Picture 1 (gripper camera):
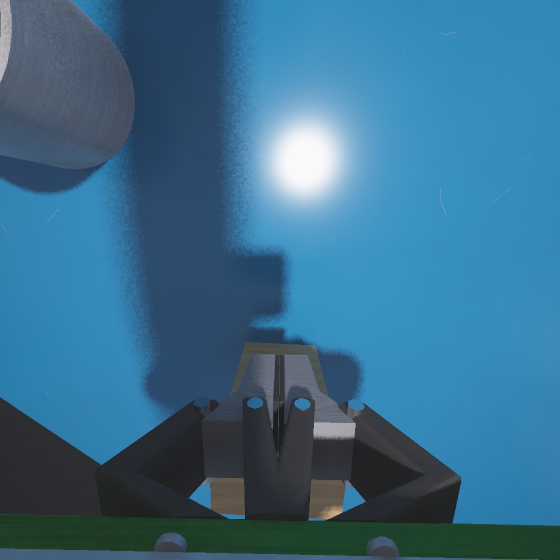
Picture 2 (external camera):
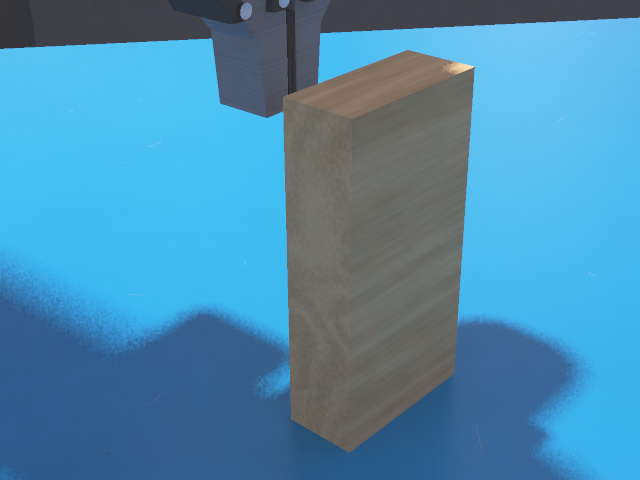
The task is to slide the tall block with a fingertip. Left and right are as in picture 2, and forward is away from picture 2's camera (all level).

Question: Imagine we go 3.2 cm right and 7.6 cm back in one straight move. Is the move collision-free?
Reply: No
